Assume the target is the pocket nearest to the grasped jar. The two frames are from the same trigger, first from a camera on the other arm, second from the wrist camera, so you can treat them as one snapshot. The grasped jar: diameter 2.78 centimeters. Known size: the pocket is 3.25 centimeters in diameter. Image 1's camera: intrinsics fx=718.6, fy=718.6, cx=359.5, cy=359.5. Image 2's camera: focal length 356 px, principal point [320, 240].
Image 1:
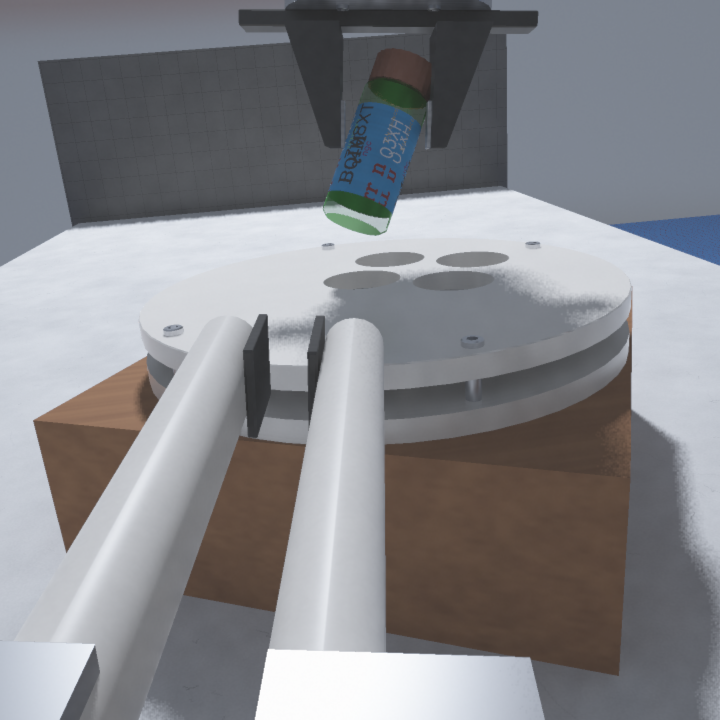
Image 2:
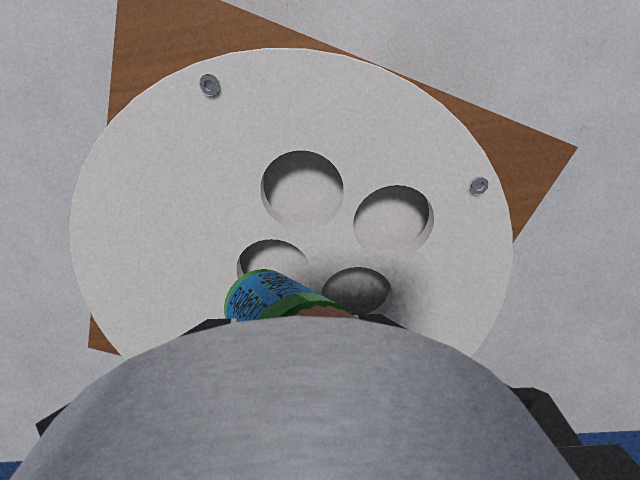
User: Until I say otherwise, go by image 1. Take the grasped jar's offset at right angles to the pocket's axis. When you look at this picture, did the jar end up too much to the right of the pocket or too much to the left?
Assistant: left
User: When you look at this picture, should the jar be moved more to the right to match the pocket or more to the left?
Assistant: right
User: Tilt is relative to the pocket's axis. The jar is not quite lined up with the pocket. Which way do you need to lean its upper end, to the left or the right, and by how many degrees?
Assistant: To the left, 23.0°
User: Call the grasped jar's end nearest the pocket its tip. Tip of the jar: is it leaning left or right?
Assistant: Left.
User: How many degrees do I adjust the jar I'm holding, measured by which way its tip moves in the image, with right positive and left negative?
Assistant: 23.0°
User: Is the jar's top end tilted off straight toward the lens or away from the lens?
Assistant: Away from the lens, 22.7 degrees.
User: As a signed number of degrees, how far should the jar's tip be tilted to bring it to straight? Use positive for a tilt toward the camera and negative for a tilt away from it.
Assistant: -22.7°
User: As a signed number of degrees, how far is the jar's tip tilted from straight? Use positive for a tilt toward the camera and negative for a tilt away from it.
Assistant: +22.7°
